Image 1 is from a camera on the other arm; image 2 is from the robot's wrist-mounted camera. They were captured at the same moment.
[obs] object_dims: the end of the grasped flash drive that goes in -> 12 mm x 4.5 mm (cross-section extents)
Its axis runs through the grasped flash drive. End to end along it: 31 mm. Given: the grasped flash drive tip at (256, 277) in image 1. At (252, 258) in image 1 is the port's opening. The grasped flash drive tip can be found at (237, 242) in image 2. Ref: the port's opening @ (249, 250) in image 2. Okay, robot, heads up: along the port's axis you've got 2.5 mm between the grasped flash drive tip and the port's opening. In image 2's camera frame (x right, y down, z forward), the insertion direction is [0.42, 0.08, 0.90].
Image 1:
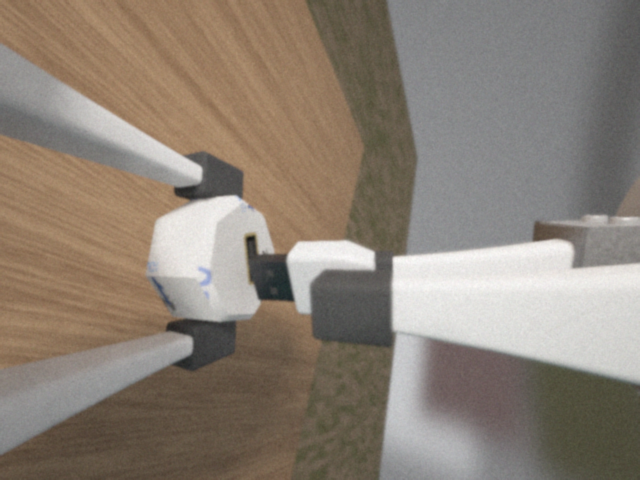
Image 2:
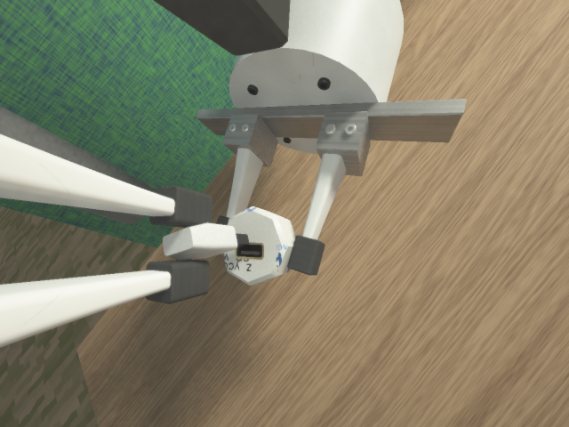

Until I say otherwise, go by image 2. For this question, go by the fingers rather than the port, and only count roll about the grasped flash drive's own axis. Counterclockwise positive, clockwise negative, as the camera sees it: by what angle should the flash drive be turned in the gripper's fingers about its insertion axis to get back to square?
-15°
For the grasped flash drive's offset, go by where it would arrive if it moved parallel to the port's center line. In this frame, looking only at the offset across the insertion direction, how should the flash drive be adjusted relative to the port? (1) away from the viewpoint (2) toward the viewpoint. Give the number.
2
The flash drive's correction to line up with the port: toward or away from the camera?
Toward
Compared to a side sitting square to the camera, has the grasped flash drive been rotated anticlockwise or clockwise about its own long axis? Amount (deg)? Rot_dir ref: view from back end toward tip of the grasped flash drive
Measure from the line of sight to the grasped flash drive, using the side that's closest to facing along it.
15° anticlockwise
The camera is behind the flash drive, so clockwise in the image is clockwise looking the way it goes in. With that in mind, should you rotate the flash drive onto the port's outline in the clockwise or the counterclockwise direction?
Rotate it in the clockwise direction.
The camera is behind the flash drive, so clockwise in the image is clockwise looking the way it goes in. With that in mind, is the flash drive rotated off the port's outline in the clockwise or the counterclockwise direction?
It's rotated off in the counterclockwise direction.
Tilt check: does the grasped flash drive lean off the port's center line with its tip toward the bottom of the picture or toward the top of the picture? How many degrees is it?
0°
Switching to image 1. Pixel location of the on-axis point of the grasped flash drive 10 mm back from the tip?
(290, 278)
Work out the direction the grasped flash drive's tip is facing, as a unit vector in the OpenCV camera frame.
[-0.95, 0.00, 0.31]
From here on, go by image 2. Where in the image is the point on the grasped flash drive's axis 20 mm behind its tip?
(203, 242)
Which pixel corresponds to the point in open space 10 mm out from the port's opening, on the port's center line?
(235, 251)
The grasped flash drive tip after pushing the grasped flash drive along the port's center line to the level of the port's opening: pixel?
(240, 242)
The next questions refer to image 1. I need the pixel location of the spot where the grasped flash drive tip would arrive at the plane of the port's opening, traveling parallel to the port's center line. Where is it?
(248, 276)
